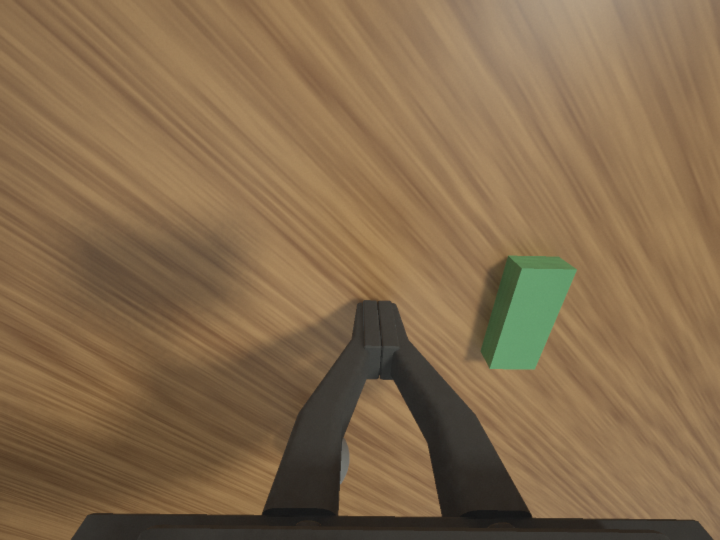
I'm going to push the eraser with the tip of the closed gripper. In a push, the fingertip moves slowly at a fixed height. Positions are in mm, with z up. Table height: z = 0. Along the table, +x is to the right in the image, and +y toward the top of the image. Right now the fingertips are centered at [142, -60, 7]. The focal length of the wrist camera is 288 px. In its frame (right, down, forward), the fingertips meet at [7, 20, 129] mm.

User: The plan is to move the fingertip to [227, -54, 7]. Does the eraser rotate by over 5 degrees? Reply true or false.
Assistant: true
